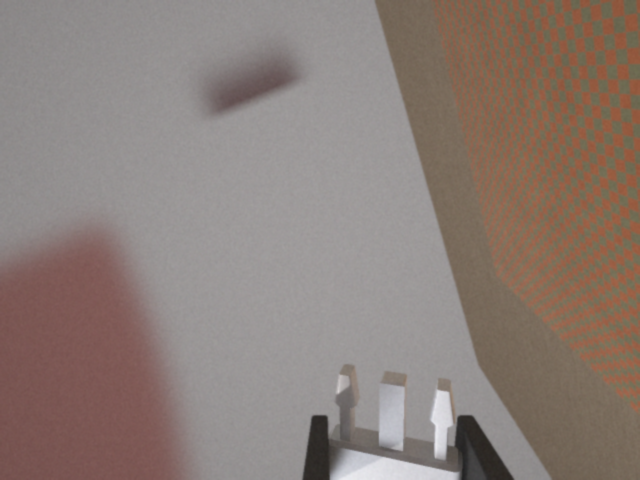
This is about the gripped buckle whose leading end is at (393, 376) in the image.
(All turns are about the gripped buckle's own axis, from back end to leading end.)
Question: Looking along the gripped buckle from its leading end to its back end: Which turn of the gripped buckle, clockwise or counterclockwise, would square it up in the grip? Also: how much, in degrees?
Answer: counterclockwise, 19 degrees
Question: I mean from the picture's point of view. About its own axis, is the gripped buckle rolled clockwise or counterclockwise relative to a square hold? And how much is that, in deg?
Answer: clockwise, 19 degrees
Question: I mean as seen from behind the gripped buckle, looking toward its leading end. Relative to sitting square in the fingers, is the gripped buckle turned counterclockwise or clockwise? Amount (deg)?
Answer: counterclockwise, 19 degrees
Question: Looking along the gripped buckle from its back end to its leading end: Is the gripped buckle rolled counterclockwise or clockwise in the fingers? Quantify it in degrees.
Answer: counterclockwise, 19 degrees
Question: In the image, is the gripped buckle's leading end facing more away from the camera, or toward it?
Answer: toward
